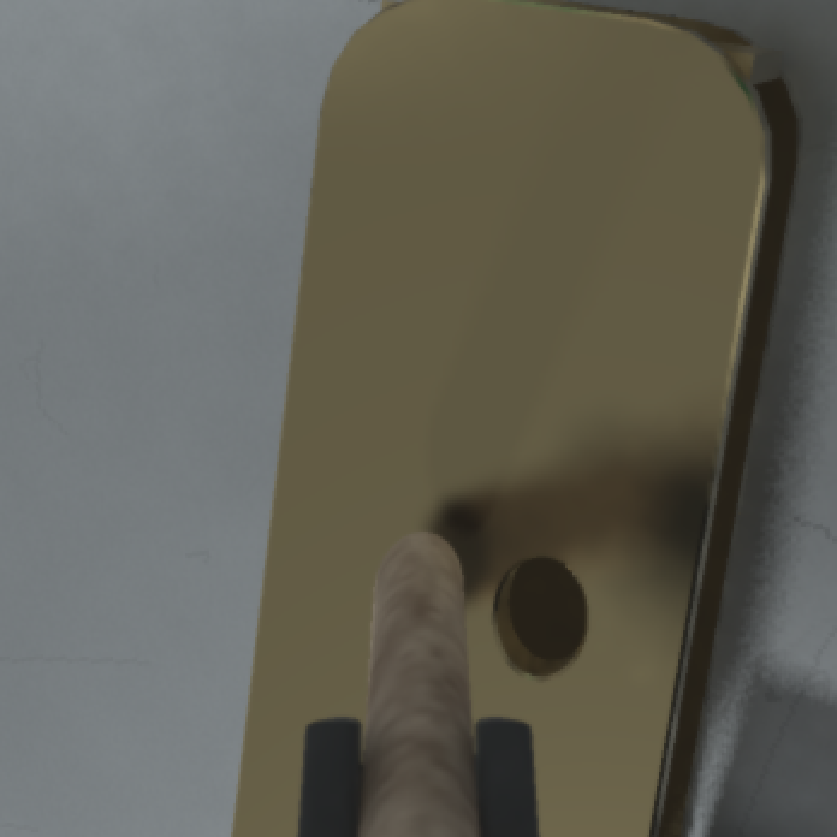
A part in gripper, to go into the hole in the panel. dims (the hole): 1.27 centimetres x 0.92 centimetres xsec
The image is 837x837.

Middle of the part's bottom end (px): (418, 588)
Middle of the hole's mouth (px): (539, 618)
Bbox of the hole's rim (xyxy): [496, 558, 584, 677]
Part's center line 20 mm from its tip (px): (418, 682)
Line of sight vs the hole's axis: 25 degrees
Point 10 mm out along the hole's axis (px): (512, 654)
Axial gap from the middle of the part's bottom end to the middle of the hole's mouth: 5.6 mm
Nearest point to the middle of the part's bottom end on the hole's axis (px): (524, 638)
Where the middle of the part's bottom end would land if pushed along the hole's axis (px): (436, 570)
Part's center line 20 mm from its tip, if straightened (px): (342, 662)
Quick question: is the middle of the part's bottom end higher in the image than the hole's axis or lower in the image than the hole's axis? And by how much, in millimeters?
Higher, 3.7 mm
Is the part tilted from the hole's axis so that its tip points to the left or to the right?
Left
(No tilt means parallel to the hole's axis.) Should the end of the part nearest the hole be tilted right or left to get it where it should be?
right
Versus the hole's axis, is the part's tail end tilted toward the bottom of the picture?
Yes
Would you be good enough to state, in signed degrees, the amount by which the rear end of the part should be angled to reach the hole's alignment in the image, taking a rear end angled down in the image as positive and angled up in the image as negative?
-4°
